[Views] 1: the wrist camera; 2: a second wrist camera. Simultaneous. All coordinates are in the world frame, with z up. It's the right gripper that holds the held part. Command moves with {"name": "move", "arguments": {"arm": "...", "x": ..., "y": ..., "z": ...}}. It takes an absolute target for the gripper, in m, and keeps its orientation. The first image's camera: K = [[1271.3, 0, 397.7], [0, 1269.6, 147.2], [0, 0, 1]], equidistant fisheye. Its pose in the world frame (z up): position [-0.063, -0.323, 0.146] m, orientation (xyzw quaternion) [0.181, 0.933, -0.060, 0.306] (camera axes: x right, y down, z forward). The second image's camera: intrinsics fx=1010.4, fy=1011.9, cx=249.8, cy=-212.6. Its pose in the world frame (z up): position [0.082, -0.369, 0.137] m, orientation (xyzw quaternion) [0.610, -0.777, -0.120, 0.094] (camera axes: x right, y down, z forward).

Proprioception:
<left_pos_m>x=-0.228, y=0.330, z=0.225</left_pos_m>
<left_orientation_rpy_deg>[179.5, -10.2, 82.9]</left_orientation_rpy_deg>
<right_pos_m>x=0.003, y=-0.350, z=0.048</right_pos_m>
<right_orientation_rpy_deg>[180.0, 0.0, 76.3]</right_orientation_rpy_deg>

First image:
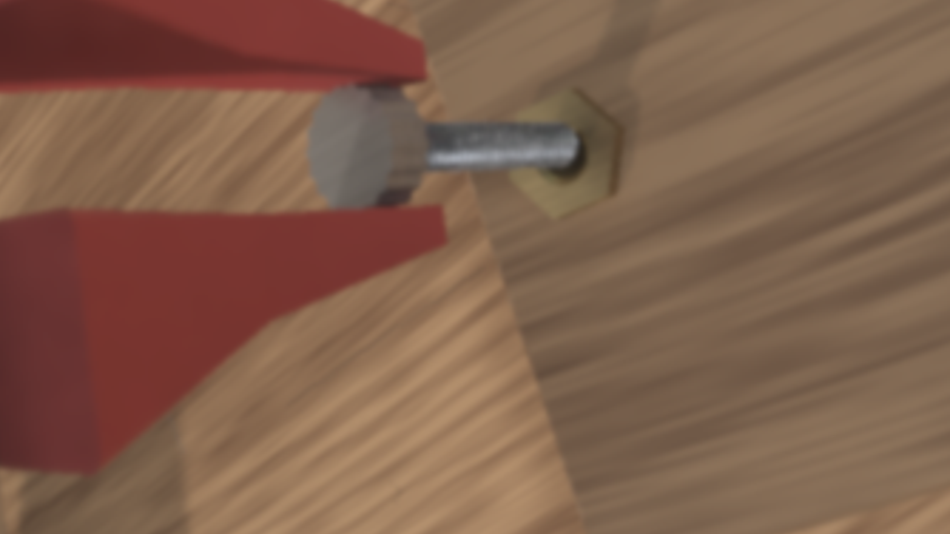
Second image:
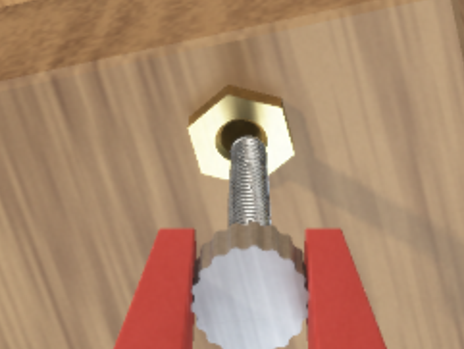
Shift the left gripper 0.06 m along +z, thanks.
{"name": "move", "arguments": {"arm": "left", "x": -0.228, "y": 0.330, "z": 0.285}}

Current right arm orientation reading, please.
[180.0, 0.0, 76.3]
